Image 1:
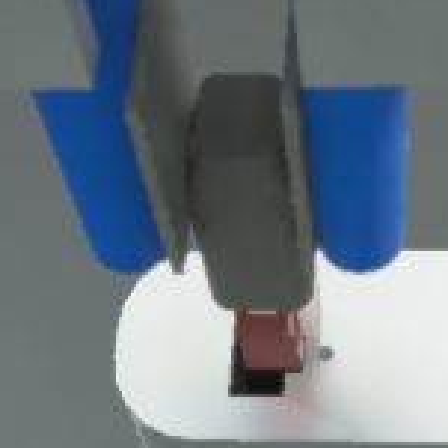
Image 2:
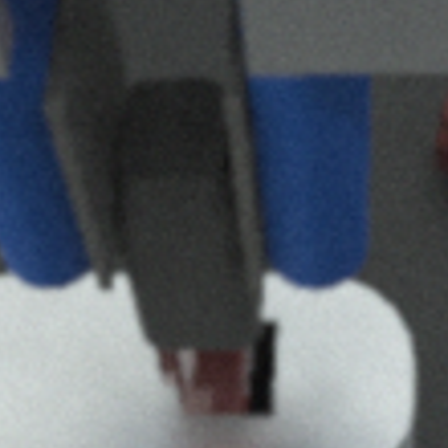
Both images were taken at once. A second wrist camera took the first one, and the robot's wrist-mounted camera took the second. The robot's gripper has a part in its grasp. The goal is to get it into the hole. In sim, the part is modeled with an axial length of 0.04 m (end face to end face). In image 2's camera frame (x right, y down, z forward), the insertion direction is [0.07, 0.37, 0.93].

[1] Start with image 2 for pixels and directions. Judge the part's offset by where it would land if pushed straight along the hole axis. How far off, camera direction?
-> 1 mm too close to the camera.

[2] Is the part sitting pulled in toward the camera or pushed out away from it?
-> Pulled in toward the camera, 1 mm.
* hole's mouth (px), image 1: [258, 354]
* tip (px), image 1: [276, 327]
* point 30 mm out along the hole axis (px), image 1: [229, 214]
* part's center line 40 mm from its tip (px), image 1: [239, 116]
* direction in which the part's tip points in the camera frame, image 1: [0.07, 0.37, 0.93]
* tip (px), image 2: [218, 367]
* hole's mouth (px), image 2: [244, 367]
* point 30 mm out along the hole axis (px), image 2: [220, 204]
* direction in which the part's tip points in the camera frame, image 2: [0.07, 0.37, 0.93]
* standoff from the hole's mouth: 3 mm
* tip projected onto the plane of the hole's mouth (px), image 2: [221, 382]
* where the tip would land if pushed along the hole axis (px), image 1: [279, 340]

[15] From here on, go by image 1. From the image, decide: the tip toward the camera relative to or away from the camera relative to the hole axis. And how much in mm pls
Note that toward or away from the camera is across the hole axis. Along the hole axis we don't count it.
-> away, 1 mm

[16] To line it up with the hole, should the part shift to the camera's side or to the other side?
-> the camera's side
